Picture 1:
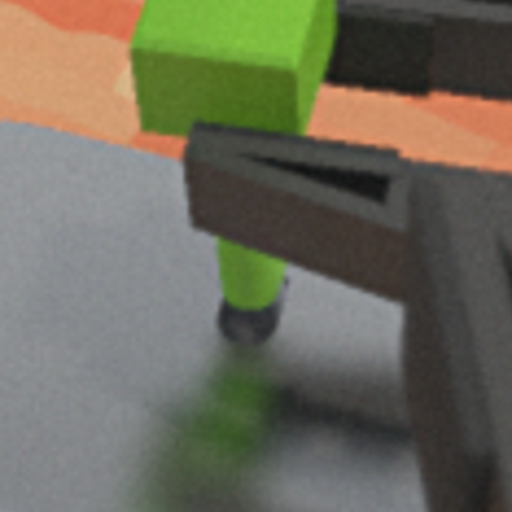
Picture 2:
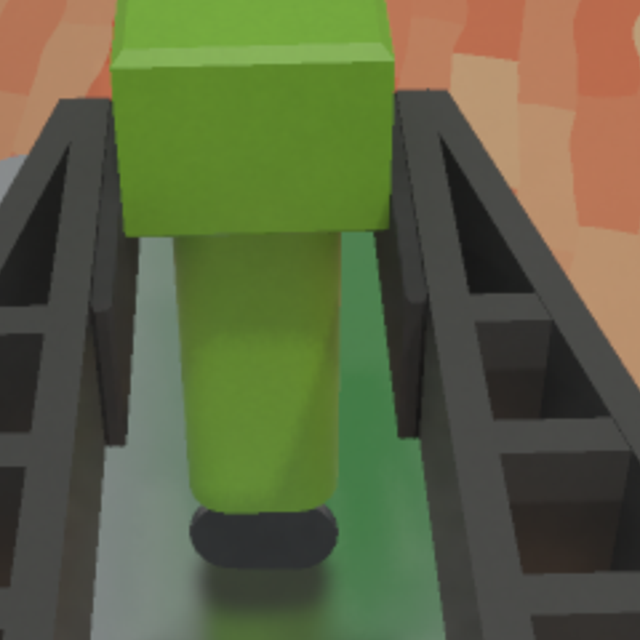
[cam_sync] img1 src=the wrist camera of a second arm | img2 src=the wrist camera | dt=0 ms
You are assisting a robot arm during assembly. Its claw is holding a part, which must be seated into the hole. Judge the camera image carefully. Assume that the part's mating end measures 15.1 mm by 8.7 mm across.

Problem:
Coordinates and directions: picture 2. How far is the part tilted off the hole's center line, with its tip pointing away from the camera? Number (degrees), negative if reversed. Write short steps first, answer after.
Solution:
Tip at x=263, y=479
50 mm back along its center line: x=252, y=64
If it were straight, that would be at x=260, y=107
The difference has a component of 45.2 px farther from the camera
At about 8.06 px/mm, that's 45.2 / 8.06 = 5.6 mm
Its rear end leans asin(5.6 / 50) = 6° that way, so its tip points closer to the camera
Answer: -6
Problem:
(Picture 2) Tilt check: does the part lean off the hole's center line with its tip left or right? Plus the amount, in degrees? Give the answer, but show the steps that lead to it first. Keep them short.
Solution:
Tip at x=263, y=479
50 mm back along its center line: x=252, y=64
If it were straight, that would be at x=260, y=107
The difference has a component of 8.0 px left
At about 12.4 px/mm, that's 8.0 / 12.4 = 0.6 mm
Its rear end leans asin(0.6 / 50) = 1° that way, so its tip points right
Answer: right, 1°
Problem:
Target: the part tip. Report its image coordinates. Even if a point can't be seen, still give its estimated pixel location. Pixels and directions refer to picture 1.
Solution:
x=255, y=267
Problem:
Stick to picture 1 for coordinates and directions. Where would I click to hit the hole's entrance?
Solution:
x=252, y=302
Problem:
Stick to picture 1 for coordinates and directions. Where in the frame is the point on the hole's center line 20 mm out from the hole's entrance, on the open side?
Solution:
x=261, y=222
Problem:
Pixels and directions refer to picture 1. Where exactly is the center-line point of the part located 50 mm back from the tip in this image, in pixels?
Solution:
x=234, y=34
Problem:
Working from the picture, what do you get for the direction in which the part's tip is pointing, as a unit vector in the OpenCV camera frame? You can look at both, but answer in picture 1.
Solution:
[0.09, 0.59, 0.80]
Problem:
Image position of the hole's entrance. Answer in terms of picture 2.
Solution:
x=263, y=530
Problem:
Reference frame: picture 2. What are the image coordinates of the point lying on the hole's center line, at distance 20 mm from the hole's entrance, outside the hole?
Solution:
x=262, y=412
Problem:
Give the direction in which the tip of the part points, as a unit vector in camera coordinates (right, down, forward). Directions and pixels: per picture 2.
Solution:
[0.02, 0.80, 0.60]
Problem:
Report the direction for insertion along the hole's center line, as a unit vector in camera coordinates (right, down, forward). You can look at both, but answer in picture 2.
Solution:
[0.01, 0.73, 0.69]
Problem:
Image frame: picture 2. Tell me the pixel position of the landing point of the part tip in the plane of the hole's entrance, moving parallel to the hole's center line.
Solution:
x=263, y=529
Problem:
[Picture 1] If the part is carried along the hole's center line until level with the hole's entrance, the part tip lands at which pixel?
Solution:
x=252, y=302
